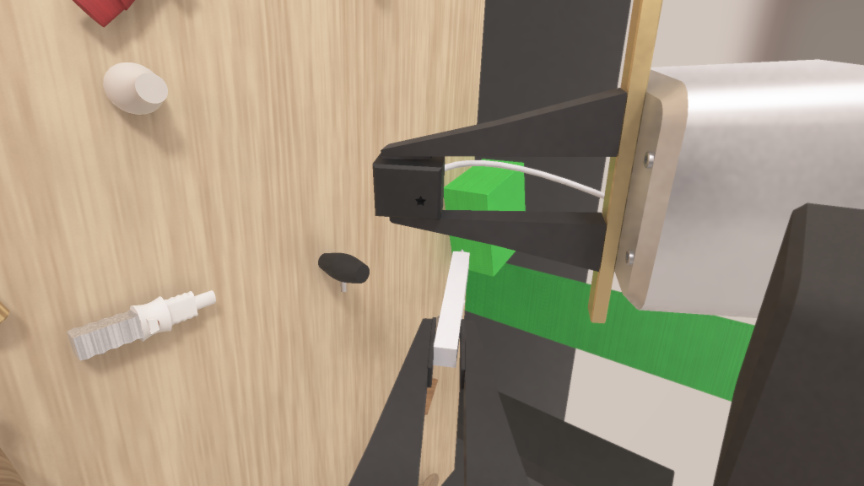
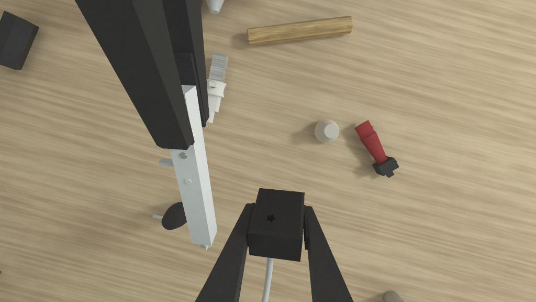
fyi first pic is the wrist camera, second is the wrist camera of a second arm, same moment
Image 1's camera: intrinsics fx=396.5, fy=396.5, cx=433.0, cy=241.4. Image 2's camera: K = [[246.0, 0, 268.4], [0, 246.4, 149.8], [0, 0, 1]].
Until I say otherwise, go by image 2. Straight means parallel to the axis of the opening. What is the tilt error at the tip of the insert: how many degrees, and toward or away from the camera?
2° toward the camera
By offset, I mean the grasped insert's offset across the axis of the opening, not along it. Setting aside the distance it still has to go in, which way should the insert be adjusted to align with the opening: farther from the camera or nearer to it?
Farther
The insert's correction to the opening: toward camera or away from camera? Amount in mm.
Away from camera, 9.6 mm.
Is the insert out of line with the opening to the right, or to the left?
left
